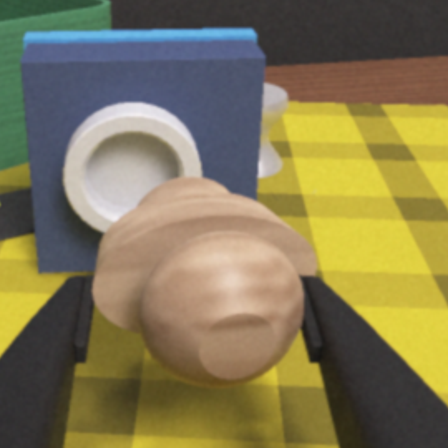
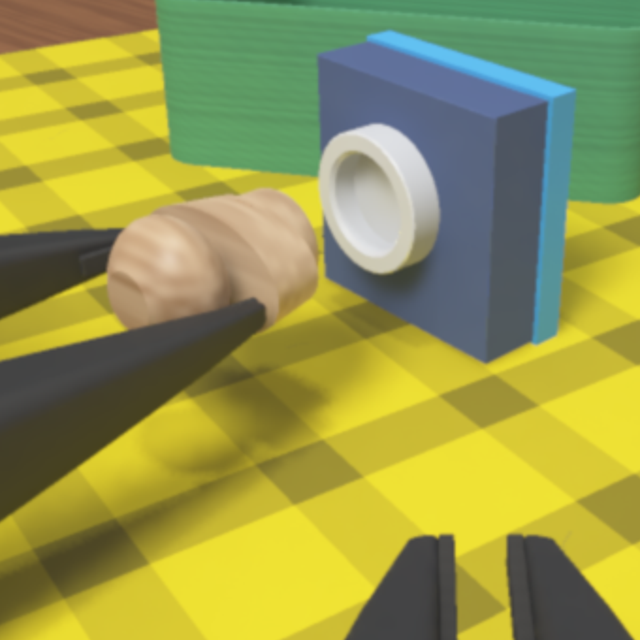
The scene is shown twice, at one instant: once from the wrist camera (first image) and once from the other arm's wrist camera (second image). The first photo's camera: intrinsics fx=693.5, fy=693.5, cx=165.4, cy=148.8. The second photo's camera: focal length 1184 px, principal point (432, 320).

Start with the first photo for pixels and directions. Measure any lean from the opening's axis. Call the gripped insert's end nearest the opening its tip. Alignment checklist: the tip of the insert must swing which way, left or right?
right
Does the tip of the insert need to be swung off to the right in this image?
Yes.
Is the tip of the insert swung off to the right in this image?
No.
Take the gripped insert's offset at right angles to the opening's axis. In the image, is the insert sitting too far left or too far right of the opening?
Right
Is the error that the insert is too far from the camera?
No
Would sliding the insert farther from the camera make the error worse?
No
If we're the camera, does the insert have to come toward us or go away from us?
away from us
